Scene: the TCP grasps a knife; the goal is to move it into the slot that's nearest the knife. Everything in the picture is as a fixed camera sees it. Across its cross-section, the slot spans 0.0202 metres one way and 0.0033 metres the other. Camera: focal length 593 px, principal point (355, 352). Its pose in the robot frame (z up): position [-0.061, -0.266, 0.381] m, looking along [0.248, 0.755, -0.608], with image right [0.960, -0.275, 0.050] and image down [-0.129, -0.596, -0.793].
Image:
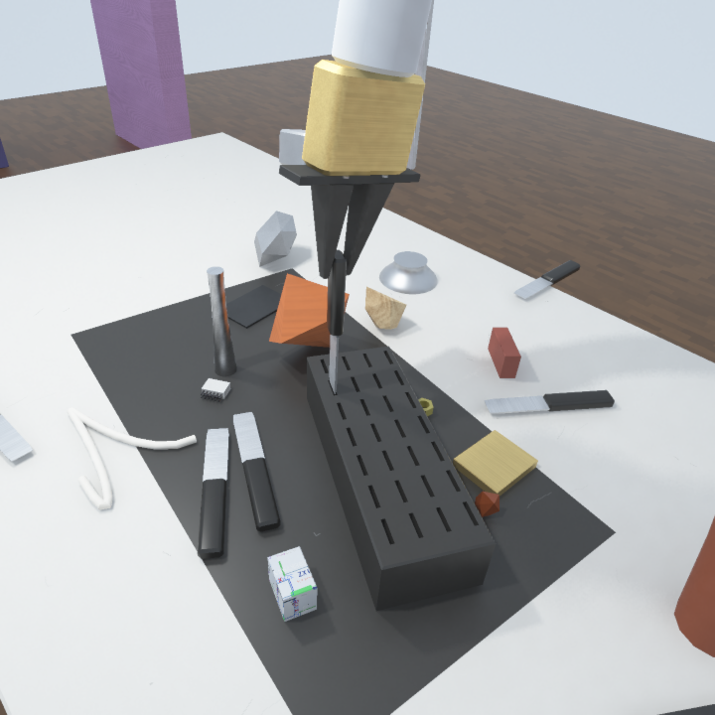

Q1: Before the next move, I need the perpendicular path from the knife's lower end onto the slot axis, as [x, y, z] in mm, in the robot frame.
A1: [0.0, 0.2, 0.0]
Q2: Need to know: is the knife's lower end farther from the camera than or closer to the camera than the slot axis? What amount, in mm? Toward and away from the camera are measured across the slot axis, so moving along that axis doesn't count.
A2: 0 mm
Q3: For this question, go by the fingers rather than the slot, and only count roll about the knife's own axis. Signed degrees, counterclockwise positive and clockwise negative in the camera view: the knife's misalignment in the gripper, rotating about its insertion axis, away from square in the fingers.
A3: -21.8°
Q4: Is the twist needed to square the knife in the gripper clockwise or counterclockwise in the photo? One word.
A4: counterclockwise
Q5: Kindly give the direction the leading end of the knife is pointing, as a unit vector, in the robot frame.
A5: [0.00, 0.00, -1.00]
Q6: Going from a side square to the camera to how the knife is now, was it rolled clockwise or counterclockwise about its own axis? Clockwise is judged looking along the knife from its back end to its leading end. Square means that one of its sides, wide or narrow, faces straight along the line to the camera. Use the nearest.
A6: Counterclockwise
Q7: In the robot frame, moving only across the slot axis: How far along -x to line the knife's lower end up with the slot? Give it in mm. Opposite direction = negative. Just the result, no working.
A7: 0
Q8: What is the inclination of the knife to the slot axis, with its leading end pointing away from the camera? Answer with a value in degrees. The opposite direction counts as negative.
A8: -0.1
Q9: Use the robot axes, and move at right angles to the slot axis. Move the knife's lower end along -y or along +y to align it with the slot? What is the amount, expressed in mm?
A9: 0 mm
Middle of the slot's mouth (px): (332, 387)
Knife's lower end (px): (332, 387)
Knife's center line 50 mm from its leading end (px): (334, 340)
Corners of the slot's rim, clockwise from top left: (327, 380), (331, 379), (337, 395), (333, 395)
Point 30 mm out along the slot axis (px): (333, 359)
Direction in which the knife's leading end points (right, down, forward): [-0.05, 0.79, 0.61]
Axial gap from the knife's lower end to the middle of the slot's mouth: 0 mm
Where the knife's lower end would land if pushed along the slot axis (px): (332, 387)
